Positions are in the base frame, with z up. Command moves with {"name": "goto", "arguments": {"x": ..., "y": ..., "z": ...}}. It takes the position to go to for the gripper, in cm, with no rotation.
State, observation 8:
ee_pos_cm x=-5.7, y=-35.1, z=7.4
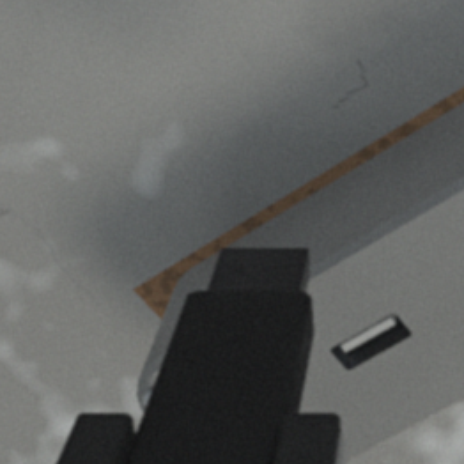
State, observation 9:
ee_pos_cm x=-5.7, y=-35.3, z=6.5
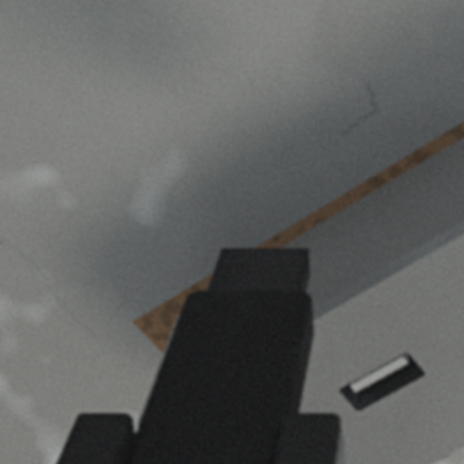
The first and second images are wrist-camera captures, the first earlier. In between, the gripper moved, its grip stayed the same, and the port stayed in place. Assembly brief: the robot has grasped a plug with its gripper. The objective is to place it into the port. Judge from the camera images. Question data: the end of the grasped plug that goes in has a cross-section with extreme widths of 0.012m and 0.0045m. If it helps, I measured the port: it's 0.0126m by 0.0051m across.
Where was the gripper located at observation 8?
x=-5.7, y=-35.1, z=7.4
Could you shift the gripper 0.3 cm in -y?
{"name": "goto", "arguments": {"x": -5.7, "y": -35.6, "z": 6.5}}
